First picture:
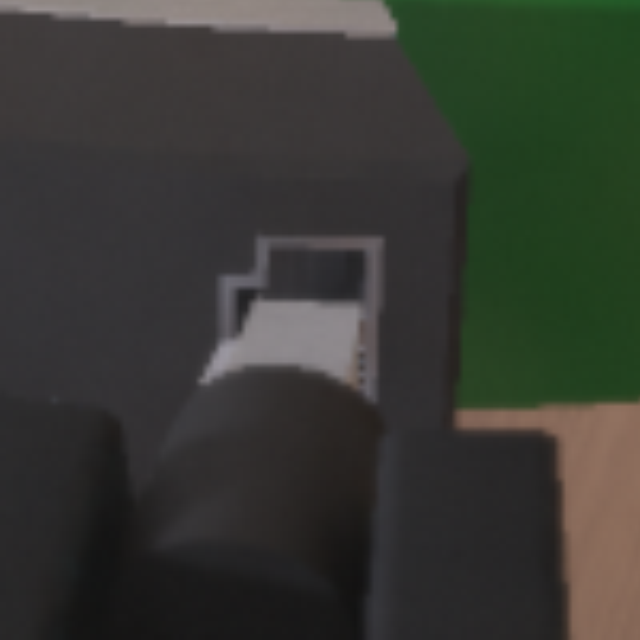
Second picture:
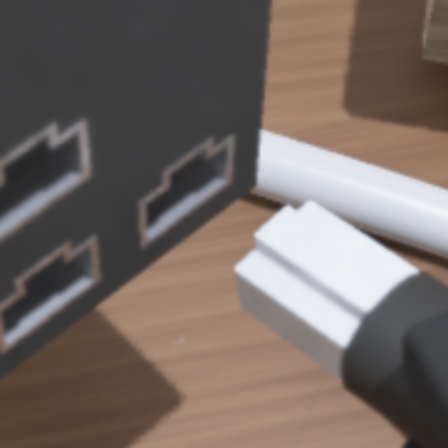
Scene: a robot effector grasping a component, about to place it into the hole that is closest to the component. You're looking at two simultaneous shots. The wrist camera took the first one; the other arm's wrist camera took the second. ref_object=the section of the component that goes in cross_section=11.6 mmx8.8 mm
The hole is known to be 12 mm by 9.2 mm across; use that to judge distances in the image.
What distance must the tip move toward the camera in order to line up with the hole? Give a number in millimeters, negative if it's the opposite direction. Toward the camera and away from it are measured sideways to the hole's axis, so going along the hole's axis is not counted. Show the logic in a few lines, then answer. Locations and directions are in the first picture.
The first picture: tip at (309, 381), hole at (315, 322)
The second picture: tip at (273, 252), hole at (187, 192)
Let g be the gap along the axis, d the offset away from the first picture's camera, and s the offset to the right in the first picture
s ≈ -1.2 mm
In the first picture it looks 3.9 mm out along the axis: 0.39 g + 0.92 d + 0.01 s = 3.9
In the second picture it looks 11.0 mm out along the axis: 0.91 g - 0.1 d + 0.41 s = 11.0
Solving: g = 12.5 mm, d = -1.1 mm
=> -1.1
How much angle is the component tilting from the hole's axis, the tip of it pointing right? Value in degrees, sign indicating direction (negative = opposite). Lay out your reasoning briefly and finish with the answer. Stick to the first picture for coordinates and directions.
Tip at (309, 381)
30 mm back along its center line: (249, 592)
If it were straight, that would be at (361, 622)
The difference has a component of 102.3 px left
At about 22.13 px/mm, that's 102.3 / 22.13 = 4.6 mm
Its rear end leans asin(4.6 / 30) = 9° that way, so its tip points right
=> 9
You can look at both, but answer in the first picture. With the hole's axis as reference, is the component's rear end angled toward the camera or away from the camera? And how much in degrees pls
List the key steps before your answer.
Tip at (309, 381)
30 mm back along its center line: (249, 592)
If it were straight, that would be at (361, 622)
The difference has a component of 42.0 px toward the camera
At about 16.43 px/mm, that's 42.0 / 16.43 = 2.6 mm
Its rear end leans asin(2.6 / 30) = 5° that way, so its tip points away from the camera
=> toward, 5°
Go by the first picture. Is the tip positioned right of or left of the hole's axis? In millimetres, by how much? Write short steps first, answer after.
Tip at (309, 381), hole at (315, 322)
Gap along the axis ≈ 12.5 mm
Pushed straight in, it lands at (295, 311)
Its miss has a component of 17.4 px left
Scale that way ≈ 14.47 px/mm
Offset = 17.4 / 14.47 = 1.2 mm
=> left, 1.2 mm
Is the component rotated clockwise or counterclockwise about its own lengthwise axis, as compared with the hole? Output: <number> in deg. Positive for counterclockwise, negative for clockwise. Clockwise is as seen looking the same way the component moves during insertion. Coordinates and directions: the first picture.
2
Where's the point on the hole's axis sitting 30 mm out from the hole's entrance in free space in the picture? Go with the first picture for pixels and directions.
(362, 518)
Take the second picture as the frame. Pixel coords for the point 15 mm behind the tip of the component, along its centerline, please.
(383, 328)
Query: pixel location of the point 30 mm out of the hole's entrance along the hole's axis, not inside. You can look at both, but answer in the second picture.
(386, 374)
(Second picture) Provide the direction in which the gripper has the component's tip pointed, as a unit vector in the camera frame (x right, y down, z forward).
[-0.66, -0.52, 0.55]
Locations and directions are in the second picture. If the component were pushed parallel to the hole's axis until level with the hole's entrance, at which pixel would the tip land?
(192, 180)
